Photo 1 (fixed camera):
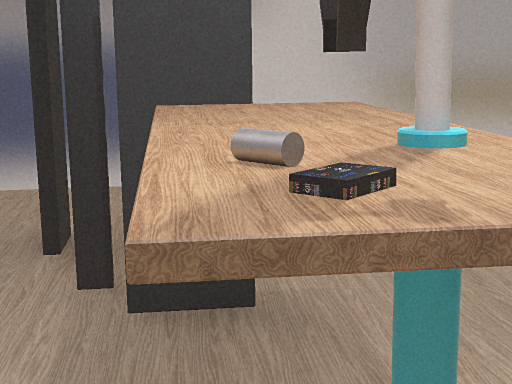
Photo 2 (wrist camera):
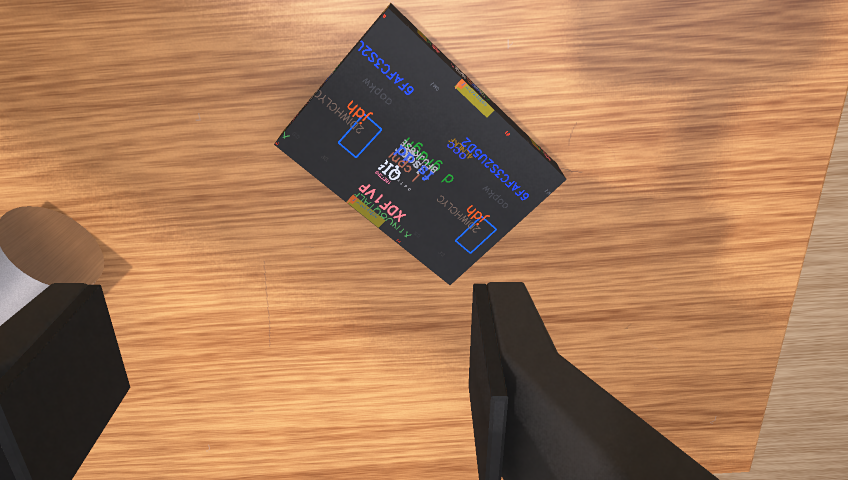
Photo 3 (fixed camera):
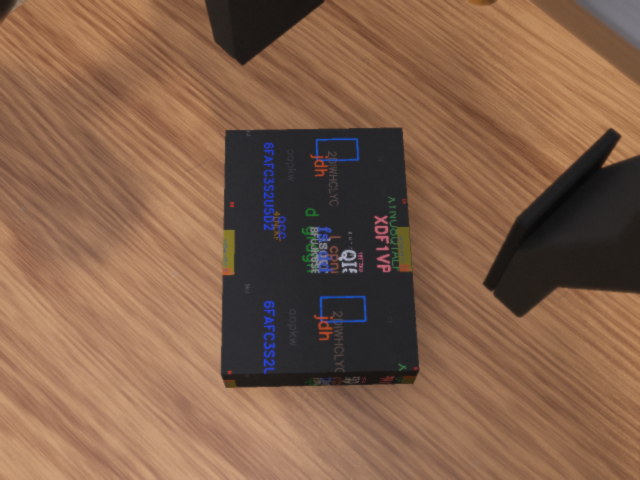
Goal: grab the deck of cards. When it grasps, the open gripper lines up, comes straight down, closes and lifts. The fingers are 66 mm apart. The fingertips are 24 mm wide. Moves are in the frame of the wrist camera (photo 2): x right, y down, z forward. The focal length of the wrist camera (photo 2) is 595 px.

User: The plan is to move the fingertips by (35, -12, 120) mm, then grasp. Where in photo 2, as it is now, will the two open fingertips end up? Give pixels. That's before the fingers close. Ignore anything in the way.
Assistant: (367, 257) and (536, 256)

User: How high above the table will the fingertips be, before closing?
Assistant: 8 mm

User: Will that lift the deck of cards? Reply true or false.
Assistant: false

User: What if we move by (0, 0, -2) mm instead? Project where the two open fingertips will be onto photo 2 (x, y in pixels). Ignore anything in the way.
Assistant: (112, 339) and (471, 337)

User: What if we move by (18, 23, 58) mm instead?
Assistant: (285, 385) and (516, 384)

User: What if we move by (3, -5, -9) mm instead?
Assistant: (111, 315) and (494, 313)

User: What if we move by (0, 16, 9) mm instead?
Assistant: (140, 408) and (467, 406)
